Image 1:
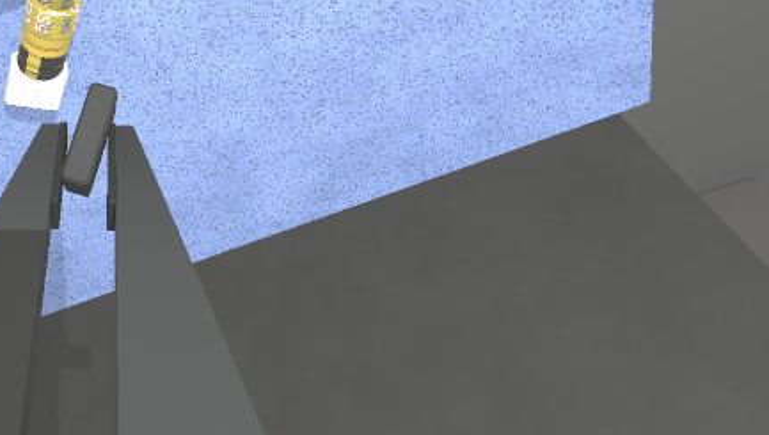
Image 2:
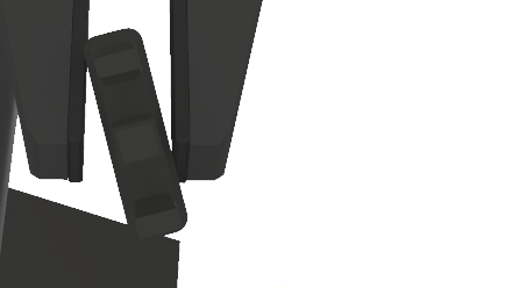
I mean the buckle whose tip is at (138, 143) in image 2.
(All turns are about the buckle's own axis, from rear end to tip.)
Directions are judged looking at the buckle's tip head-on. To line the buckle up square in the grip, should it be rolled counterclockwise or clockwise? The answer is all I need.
clockwise
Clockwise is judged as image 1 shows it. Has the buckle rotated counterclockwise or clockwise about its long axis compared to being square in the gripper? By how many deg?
clockwise, 15.3 degrees
